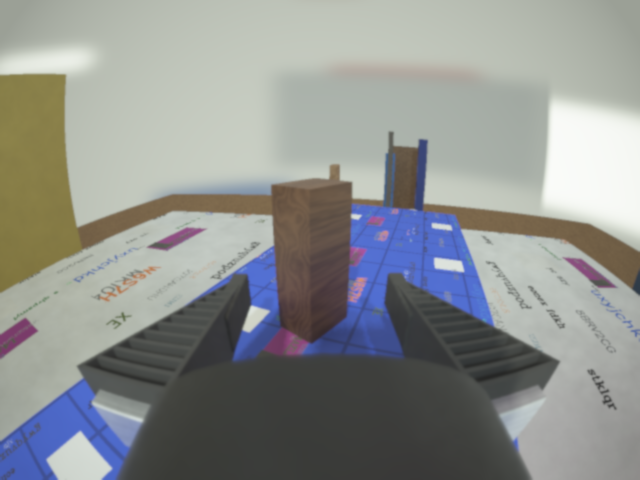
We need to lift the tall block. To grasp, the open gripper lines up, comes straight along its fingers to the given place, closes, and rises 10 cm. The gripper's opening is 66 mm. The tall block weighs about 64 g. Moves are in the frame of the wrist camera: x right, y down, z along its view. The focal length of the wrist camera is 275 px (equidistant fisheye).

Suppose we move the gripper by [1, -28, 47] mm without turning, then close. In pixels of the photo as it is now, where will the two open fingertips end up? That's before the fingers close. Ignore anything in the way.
[268, 233] and [370, 233]

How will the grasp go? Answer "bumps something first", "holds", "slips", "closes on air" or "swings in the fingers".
holds

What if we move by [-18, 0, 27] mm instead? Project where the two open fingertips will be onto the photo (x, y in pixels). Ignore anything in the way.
[233, 280] and [344, 281]

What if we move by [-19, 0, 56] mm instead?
[243, 274] and [338, 274]

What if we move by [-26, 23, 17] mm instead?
[215, 321] and [330, 324]

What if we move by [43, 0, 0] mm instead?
[338, 290] and [461, 285]
